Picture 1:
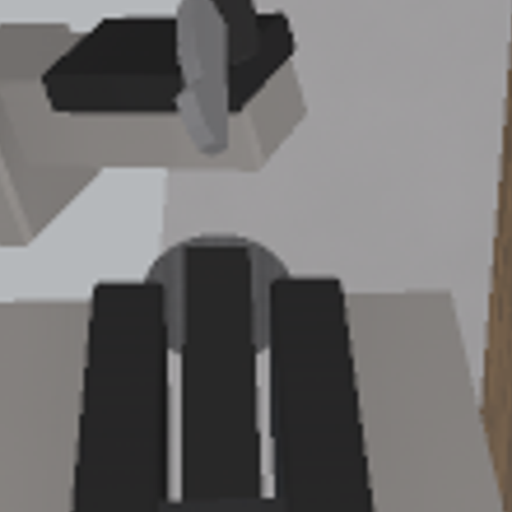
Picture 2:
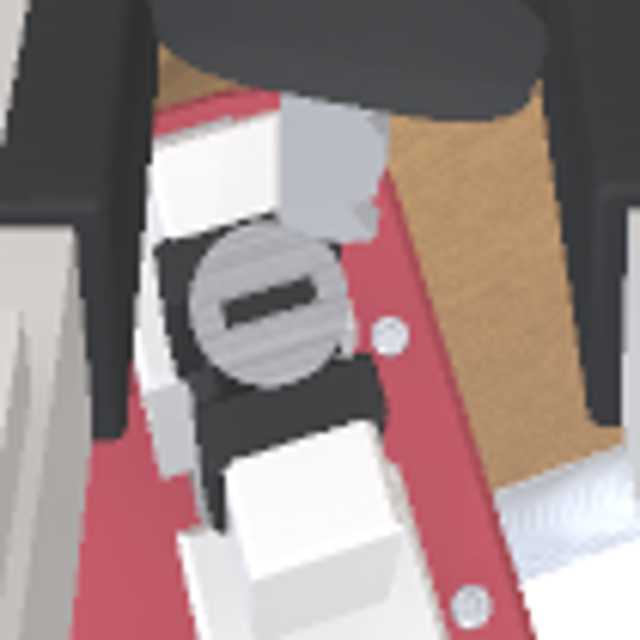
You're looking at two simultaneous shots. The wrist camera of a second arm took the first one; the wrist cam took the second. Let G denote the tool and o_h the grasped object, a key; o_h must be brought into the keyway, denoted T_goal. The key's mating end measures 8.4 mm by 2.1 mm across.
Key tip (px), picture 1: (201, 136)
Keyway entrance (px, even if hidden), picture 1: (217, 300)
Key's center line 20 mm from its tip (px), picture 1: (200, 49)
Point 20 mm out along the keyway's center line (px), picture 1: (215, 187)
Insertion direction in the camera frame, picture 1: [0.02, 0.42, -0.91]
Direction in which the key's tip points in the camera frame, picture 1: [0.02, 0.42, -0.91]
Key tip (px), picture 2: (330, 227)
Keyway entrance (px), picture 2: (269, 301)
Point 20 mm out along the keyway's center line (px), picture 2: (269, 236)
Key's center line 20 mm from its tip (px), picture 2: (336, 147)
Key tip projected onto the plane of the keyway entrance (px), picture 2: (325, 300)
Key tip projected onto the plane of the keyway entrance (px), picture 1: (202, 255)
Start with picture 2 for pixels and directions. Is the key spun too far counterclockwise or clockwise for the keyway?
Clockwise
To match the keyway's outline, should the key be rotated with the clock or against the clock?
against
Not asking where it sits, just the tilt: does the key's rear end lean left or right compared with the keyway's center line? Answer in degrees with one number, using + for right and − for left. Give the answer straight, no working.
0.0
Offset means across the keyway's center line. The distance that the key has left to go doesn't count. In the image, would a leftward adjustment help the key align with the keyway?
Yes
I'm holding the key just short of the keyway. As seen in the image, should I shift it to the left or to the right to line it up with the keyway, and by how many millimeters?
To the left, 5 mm
